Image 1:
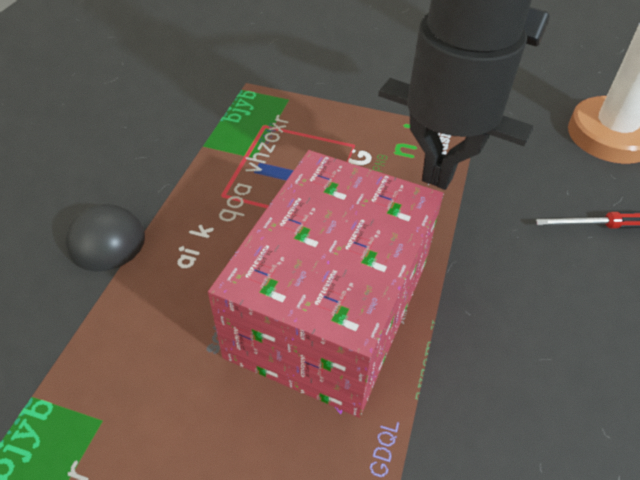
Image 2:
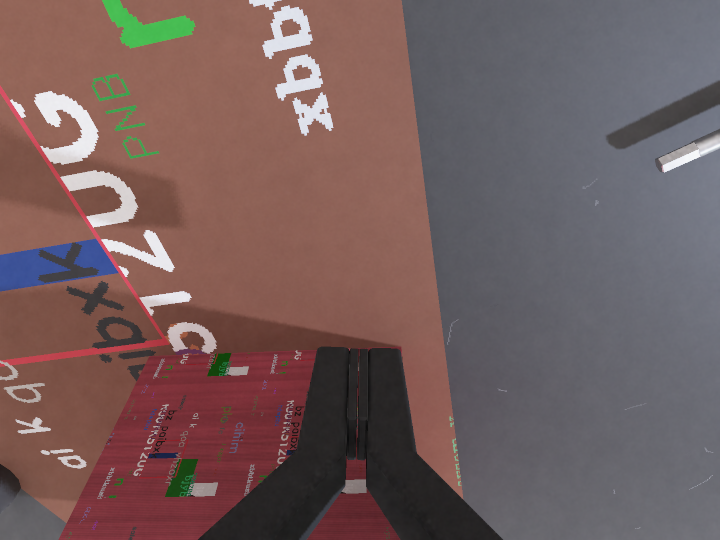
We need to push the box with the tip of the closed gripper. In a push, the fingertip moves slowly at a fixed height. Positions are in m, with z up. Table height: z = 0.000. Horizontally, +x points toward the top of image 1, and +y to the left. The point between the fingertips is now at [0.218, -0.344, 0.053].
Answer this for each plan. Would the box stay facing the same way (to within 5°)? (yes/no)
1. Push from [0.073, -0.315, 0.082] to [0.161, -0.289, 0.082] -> no
